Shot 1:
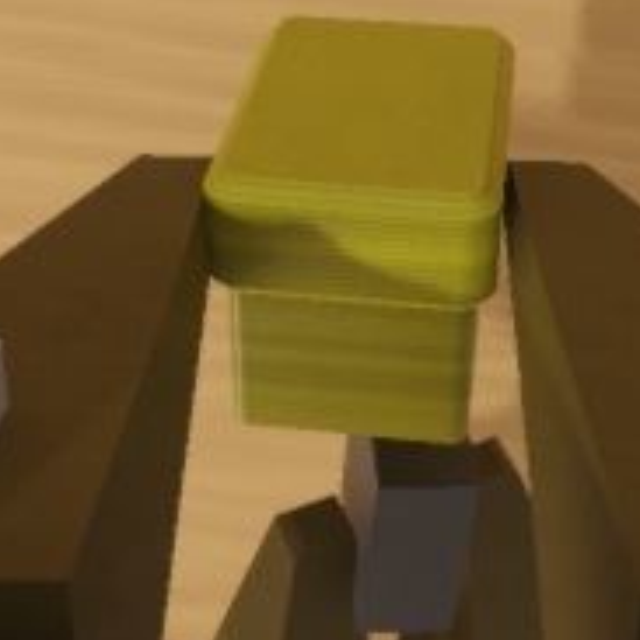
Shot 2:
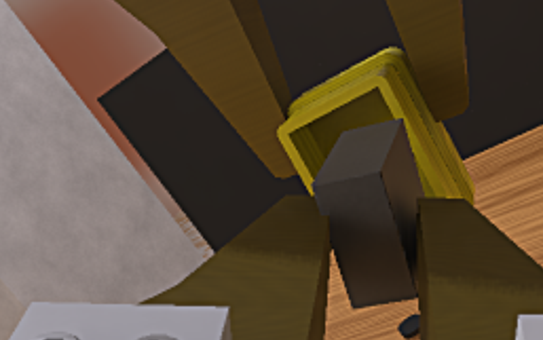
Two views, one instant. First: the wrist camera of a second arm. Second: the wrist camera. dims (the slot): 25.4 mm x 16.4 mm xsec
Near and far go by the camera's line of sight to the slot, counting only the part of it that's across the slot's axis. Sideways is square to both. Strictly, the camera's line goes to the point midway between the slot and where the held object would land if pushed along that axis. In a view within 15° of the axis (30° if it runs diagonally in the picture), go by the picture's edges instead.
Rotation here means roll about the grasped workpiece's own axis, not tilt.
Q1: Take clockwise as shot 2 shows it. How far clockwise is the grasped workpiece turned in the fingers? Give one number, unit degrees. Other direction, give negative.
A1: -17
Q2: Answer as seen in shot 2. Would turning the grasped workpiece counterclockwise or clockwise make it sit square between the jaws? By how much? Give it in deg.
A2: Clockwise, 17°
